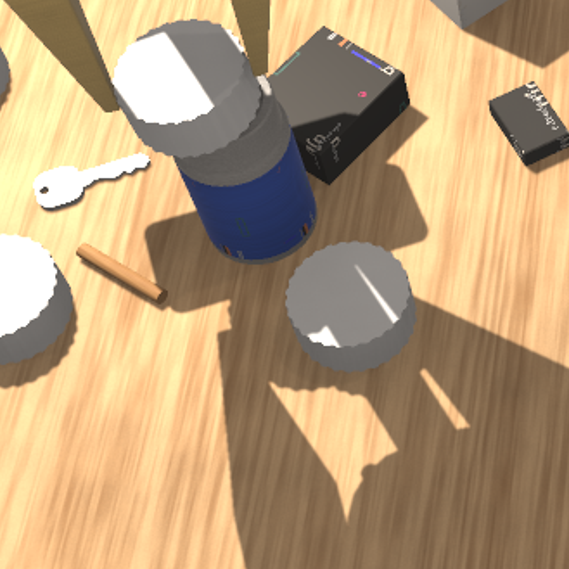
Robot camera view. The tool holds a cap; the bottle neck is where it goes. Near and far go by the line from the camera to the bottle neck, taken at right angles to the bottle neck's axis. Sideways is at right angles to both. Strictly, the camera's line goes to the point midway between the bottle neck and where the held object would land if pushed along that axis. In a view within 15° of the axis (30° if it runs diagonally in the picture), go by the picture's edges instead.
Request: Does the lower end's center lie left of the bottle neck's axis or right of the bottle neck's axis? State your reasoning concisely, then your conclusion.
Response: Lower end at (196, 104), bottle neck at (216, 101)
Gap along the axis ≈ 1.9 mm
Pushed straight on, it lands at (197, 107)
Its miss has a component of 20.2 px left
Scale that way ≈ 2.67 px/mm
Offset = 20.2 / 2.67 = 7.6 mm
=> Left

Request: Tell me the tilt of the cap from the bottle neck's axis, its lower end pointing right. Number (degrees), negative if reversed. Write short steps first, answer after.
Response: Lower end at (196, 104)
20 mm back along its center line: (178, 71)
If it were straight, that would be at (182, 71)
The difference has a component of 3.6 px left
At about 2.76 px/mm, that's 3.6 / 2.76 = 1.3 mm
Its top leans asin(1.3 / 20) = 4° that way, so its lower end points right
=> +4

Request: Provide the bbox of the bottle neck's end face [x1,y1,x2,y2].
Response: [162, 59, 271, 145]

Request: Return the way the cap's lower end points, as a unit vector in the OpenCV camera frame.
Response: [0.08, 0.50, 0.86]

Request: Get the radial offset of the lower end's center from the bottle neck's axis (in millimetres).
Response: 7.6 mm
